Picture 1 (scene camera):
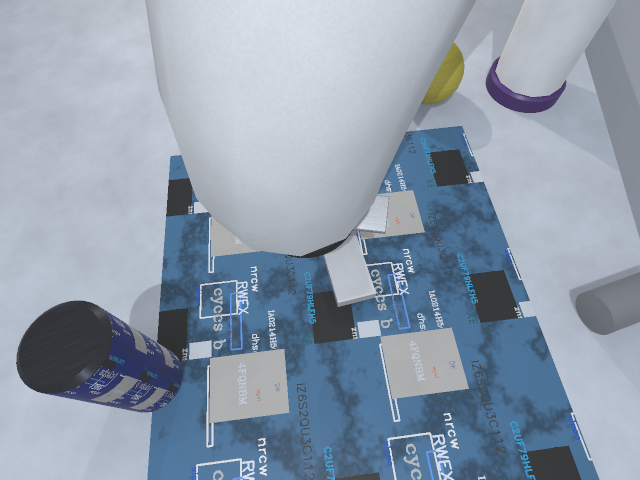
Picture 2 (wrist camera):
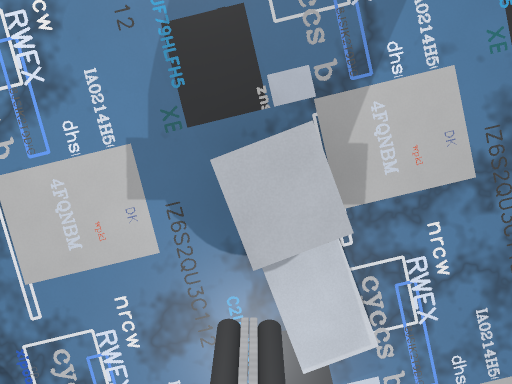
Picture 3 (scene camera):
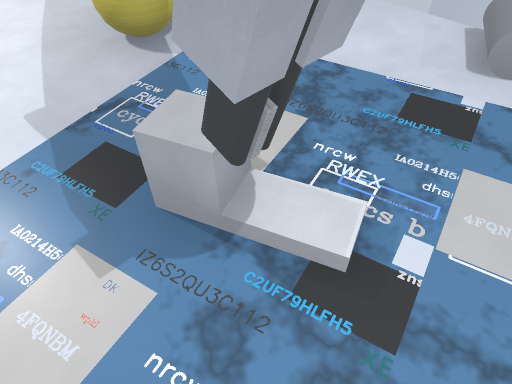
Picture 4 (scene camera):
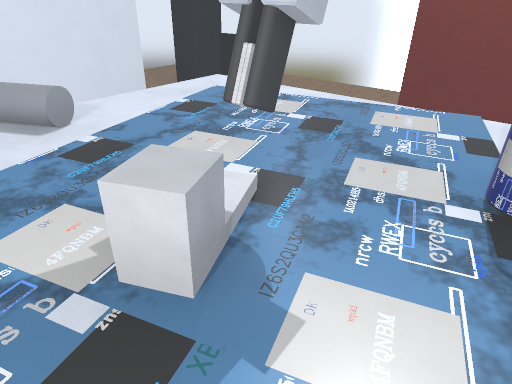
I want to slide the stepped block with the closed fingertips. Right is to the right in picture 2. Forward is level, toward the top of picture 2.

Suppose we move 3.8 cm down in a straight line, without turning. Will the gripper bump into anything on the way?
No
